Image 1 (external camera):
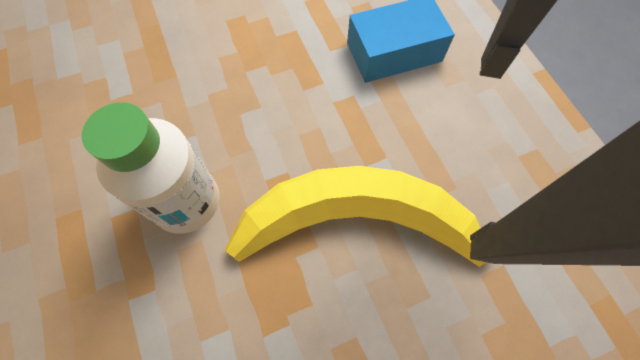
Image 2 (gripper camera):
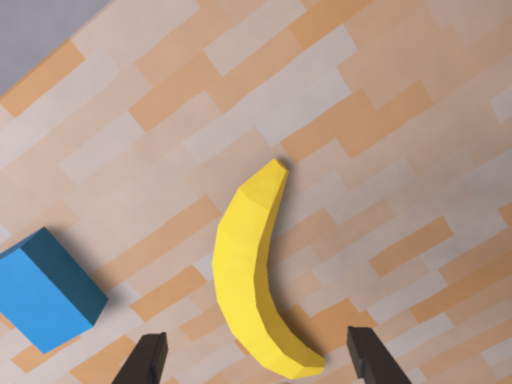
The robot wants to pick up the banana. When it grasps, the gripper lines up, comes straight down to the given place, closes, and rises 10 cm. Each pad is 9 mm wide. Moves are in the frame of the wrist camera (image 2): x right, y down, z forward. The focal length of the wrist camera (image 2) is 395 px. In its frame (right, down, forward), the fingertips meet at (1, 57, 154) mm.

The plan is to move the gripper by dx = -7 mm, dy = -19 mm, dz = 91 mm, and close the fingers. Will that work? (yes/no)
yes

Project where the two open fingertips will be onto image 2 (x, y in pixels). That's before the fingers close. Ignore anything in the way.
(189, 254) and (302, 250)

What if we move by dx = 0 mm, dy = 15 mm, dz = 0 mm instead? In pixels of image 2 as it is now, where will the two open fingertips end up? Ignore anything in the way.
(167, 379) and (346, 373)

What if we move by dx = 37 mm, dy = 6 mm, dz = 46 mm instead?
(260, 317) and (398, 313)
